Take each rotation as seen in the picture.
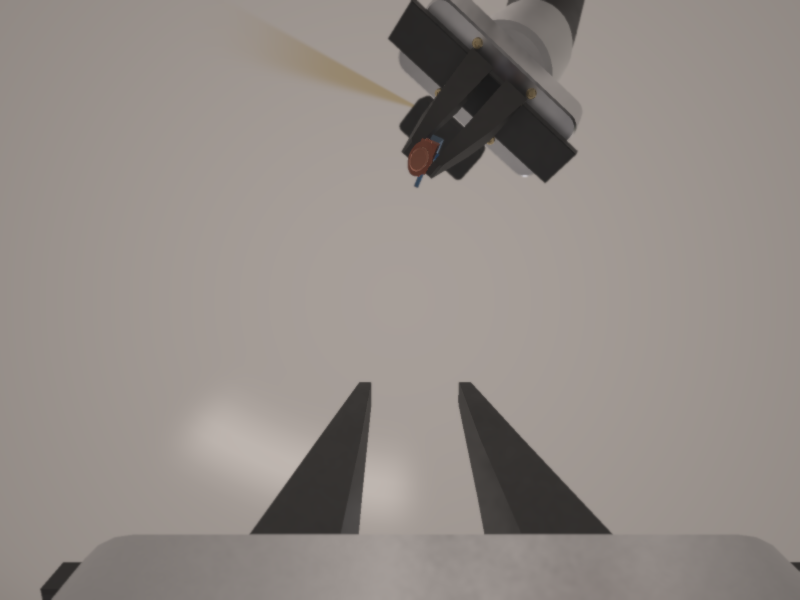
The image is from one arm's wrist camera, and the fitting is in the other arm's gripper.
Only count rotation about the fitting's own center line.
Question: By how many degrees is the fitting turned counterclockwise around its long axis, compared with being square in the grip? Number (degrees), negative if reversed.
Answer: +18
